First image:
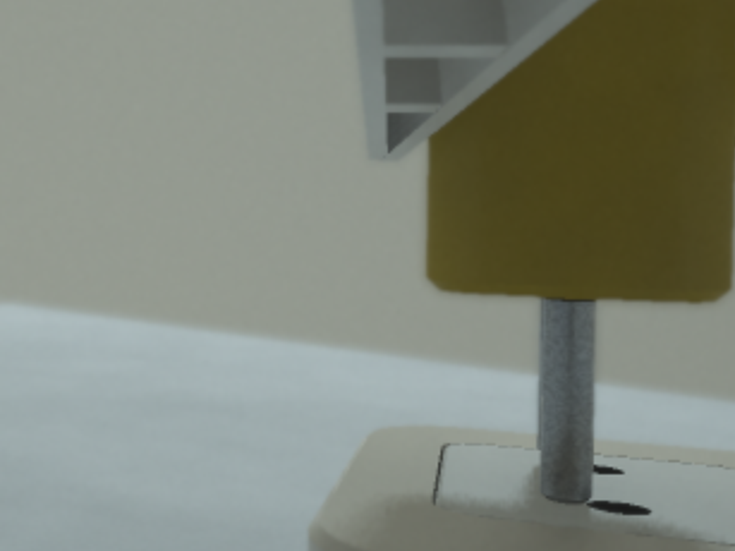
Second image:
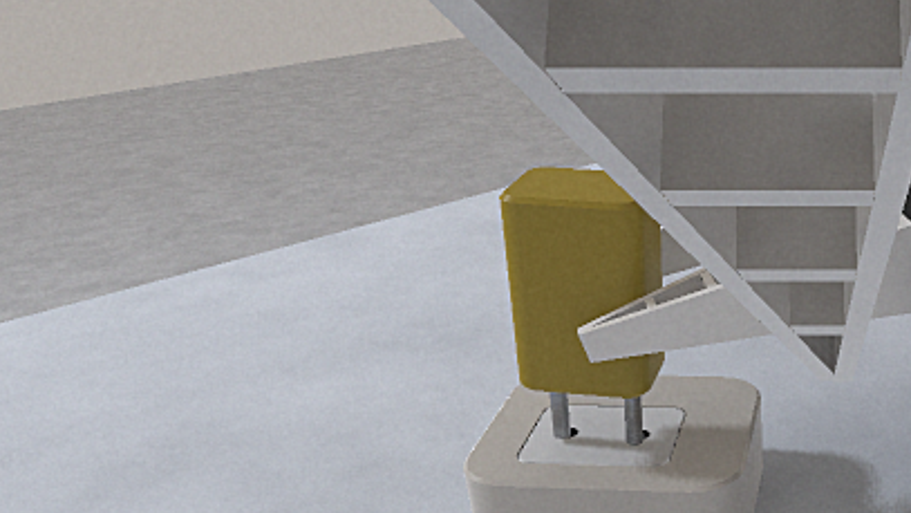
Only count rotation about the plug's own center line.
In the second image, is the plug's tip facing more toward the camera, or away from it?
Away

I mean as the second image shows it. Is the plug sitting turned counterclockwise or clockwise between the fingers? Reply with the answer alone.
Clockwise
